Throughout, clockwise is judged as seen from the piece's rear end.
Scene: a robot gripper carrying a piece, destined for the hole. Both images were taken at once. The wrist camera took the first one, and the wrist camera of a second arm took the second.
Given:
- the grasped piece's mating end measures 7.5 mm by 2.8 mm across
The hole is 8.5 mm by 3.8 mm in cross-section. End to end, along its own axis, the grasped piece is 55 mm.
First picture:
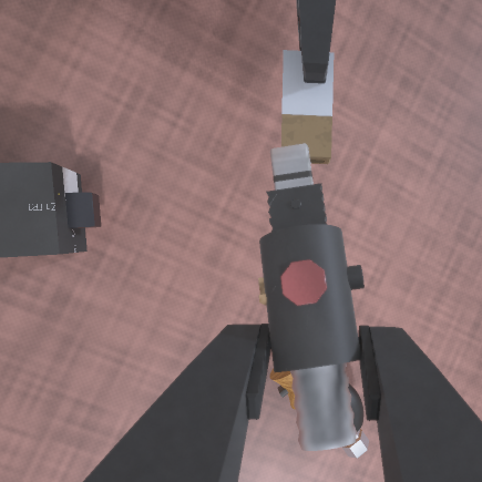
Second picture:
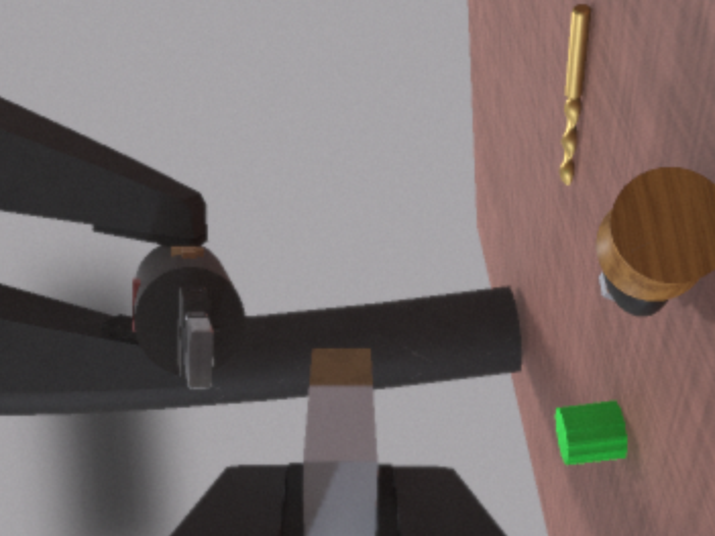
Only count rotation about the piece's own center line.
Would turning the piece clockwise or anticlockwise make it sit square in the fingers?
Clockwise
